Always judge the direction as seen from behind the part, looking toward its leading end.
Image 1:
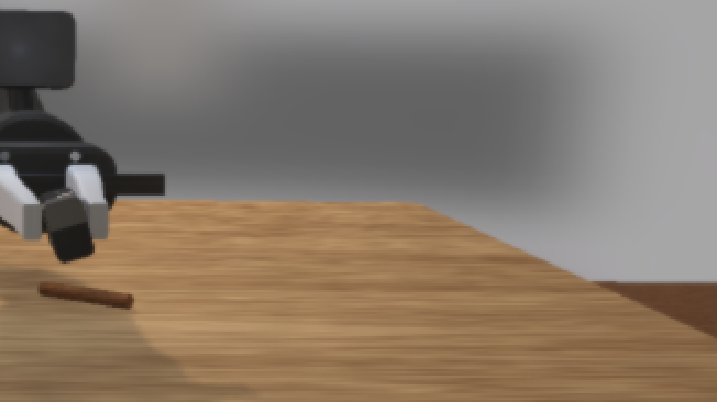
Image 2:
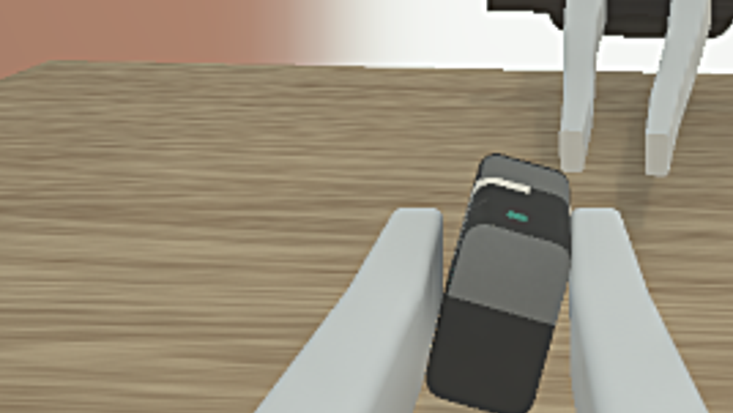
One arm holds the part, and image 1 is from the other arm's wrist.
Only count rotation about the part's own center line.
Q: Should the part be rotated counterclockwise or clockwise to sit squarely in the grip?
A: Counterclockwise

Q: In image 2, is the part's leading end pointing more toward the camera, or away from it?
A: Away

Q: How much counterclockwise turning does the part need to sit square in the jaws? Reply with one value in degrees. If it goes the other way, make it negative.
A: 16
